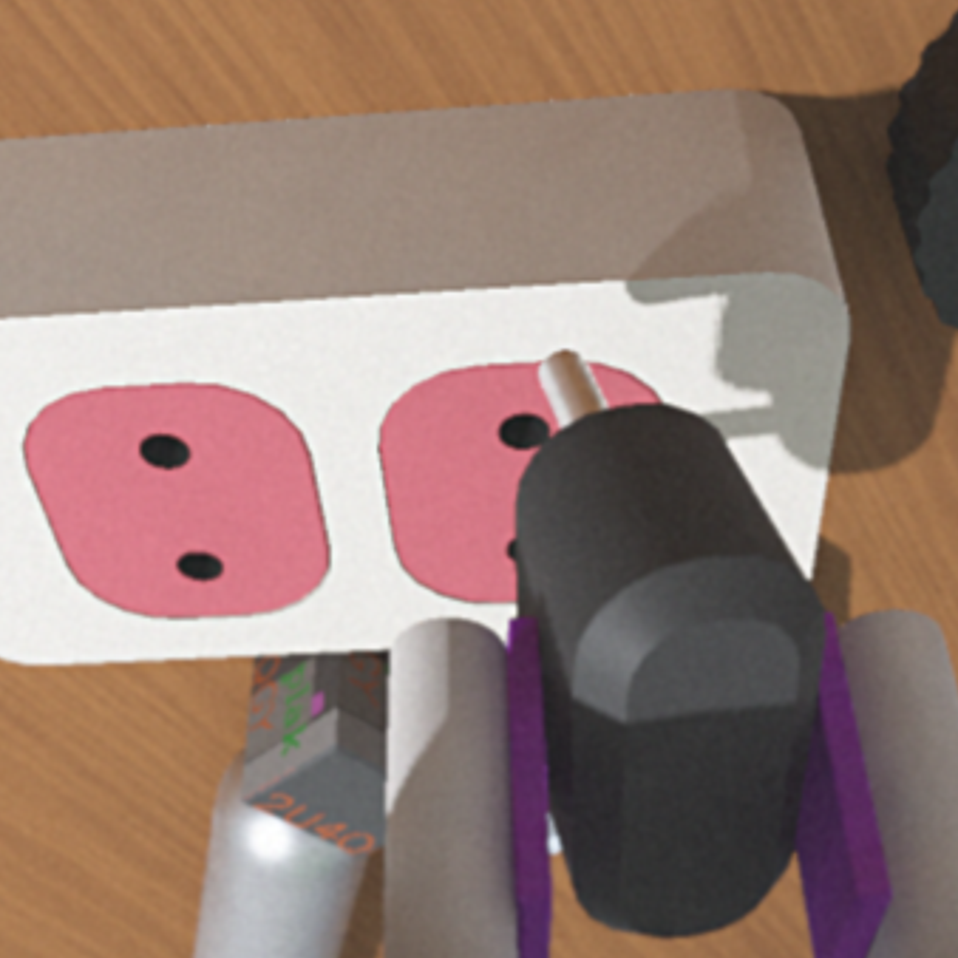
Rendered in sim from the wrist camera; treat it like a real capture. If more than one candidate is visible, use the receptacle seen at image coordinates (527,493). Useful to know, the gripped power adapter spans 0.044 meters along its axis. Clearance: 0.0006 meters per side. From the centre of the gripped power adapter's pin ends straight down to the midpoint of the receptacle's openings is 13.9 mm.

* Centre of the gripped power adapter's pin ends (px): (561, 457)
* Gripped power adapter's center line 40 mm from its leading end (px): (687, 753)
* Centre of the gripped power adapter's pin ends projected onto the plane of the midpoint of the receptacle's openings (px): (554, 355)
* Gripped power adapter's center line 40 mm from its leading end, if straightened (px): (588, 835)

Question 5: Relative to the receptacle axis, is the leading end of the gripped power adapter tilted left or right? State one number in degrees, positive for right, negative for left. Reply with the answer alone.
-11

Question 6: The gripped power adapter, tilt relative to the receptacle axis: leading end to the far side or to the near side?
Far side

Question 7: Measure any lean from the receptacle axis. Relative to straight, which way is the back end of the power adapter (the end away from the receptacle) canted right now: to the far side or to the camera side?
Camera side

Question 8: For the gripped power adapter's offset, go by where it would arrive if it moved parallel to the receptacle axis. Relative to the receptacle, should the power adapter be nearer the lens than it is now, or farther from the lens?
Farther

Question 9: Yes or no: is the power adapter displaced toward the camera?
Yes

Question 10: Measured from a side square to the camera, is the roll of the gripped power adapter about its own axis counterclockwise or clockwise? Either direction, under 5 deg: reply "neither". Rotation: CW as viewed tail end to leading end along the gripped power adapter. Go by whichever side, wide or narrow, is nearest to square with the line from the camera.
Clockwise
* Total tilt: 16 deg
